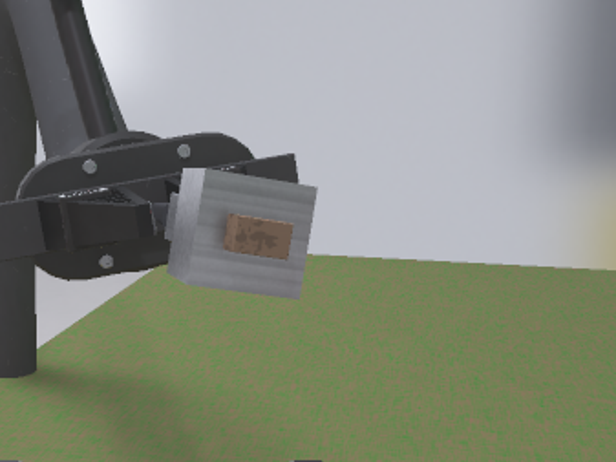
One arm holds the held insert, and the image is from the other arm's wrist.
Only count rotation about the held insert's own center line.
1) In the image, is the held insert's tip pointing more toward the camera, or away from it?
toward
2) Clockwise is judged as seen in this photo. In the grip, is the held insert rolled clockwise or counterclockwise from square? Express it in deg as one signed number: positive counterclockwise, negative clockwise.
-19
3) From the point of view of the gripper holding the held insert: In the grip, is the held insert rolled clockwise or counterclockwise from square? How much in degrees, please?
counterclockwise, 19 degrees
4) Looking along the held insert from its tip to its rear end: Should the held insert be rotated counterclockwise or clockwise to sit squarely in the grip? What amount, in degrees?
counterclockwise, 19 degrees
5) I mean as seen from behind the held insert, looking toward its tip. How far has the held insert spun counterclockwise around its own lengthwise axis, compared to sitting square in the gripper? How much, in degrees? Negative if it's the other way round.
19
